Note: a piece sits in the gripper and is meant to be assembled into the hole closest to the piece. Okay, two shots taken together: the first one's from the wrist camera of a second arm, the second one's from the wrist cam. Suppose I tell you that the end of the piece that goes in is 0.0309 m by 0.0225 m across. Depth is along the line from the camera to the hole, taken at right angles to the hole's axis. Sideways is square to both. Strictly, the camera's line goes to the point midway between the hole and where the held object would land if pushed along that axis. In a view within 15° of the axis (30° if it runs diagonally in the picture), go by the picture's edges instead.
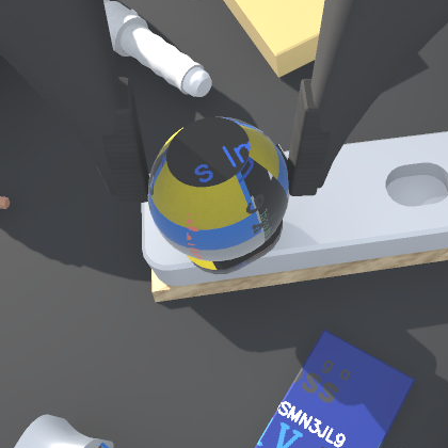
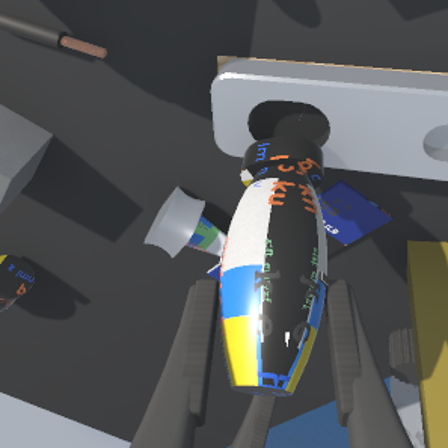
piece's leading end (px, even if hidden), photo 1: [233, 232]
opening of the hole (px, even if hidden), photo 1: [236, 208]
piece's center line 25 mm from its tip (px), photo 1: [227, 212]
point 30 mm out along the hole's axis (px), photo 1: [219, 154]
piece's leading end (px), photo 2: [283, 154]
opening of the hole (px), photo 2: [288, 127]
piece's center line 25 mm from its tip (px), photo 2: [277, 214]
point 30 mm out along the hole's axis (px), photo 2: [275, 181]
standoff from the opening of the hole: 3.3 mm
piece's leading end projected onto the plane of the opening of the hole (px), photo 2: [284, 148]
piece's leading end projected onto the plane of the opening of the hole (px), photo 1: [235, 237]
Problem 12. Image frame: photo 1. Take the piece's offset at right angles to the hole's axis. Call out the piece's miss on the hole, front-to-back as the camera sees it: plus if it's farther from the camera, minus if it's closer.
-10.0 mm
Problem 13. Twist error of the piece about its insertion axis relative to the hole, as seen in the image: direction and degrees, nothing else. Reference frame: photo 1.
counterclockwise 23°
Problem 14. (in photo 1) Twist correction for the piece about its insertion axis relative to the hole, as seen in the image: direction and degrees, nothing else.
clockwise 23°
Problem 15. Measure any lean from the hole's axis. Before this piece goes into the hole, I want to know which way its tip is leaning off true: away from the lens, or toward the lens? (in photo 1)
Away from the lens
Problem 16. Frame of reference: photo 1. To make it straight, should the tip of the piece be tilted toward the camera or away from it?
The tip should be tilted 16° toward the camera.
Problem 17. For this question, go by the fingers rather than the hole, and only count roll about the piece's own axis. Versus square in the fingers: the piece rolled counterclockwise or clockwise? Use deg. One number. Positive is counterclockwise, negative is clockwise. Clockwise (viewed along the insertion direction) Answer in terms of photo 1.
25
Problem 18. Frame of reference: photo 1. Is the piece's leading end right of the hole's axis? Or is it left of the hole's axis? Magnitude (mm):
3.2 mm left
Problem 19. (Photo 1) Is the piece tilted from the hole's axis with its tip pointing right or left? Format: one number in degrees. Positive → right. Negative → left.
-1
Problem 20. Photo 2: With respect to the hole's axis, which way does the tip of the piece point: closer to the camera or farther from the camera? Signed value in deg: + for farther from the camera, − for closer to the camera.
-15
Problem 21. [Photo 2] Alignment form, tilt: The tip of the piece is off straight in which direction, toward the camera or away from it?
The tip is off straight by 15° toward the camera.
